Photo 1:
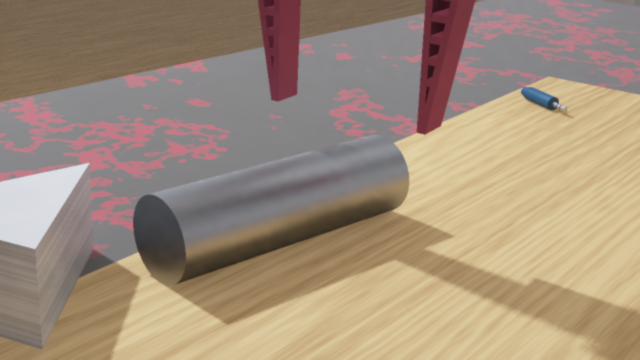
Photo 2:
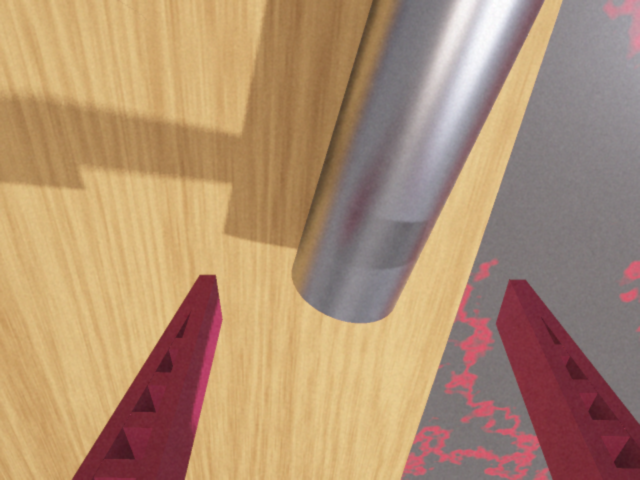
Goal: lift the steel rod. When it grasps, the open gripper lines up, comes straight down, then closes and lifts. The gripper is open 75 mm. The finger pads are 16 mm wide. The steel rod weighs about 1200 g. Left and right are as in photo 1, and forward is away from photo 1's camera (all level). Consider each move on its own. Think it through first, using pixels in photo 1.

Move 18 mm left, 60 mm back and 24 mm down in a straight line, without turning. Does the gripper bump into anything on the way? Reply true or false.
Path of the gripper's tip: [353, 112] to [312, 208]
Height above the table: 57 mm to 33 mm
After 53 mm, a finger hits the steel rod at [241, 171].
Answer: true

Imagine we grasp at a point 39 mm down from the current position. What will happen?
Open fingertips: [285, 172] and [418, 208]
Their height above the table: 18 mm
Way in: clear.
The fingers overlap it by 21 mm from their tips.
Width at the pads: 44 mm
Once gripped, the pads press on it about 15° from head-on.
Weight: about 1200 g
Center of mass: [280, 203], 39 mm horizontally from the middle of where it's gripped
That's more twist than the pads can resist.
Answer: It swings in the fingers, since they grip too far from its center of mass.

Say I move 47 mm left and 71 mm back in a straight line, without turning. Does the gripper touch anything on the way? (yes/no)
Path of the gripper's tip: [353, 112] to [242, 160]
Height above the table: 57 mm to 57 mm
Nothing is in the way.
Answer: no

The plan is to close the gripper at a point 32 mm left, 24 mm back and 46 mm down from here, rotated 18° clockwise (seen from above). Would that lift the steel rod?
Open fingertips: [235, 194] and [332, 248]
Their height above the table: 11 mm
Way in: clear.
The fingers overlap it by 28 mm from their tips.
Width at the pads: 39 mm
Once gripped, the pads press on it head-on.
Weight: about 1200 g
Center of mass: [280, 203], 0 mm horizontally from the middle of where it's gripped
The pads can hold that.
Answer: Yes

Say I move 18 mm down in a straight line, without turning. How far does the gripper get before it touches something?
Path of the gripper's tip: [353, 112] to [351, 148]
Height above the table: 57 mm to 40 mm
Nothing is in the way.
Answer: All the way
